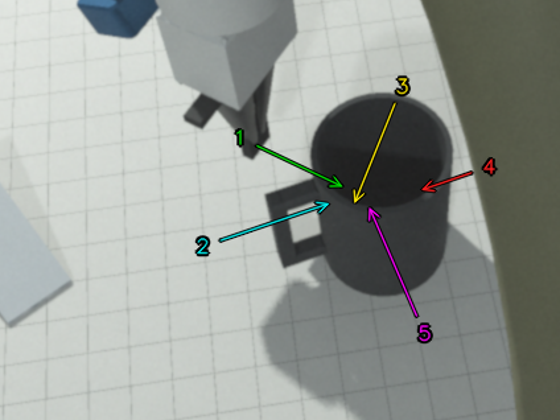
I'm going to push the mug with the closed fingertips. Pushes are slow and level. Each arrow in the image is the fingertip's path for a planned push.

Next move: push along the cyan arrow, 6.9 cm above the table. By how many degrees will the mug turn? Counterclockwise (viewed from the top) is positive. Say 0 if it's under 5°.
0
